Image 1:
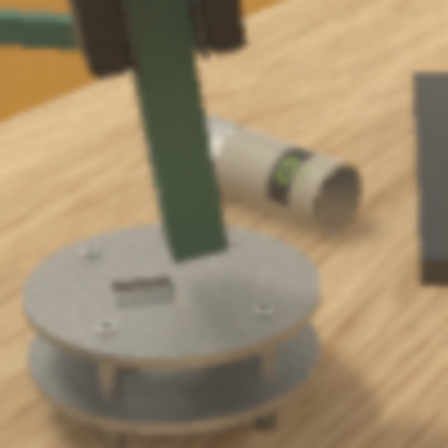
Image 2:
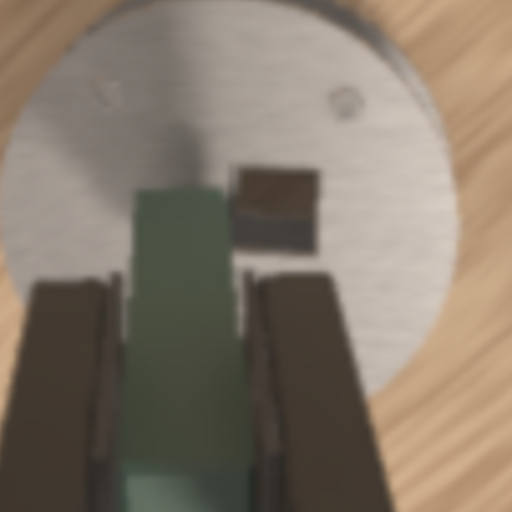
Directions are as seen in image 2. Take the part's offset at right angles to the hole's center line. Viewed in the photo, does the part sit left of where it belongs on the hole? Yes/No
Yes
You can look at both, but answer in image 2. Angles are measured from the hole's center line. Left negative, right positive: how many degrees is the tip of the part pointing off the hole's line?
-8°
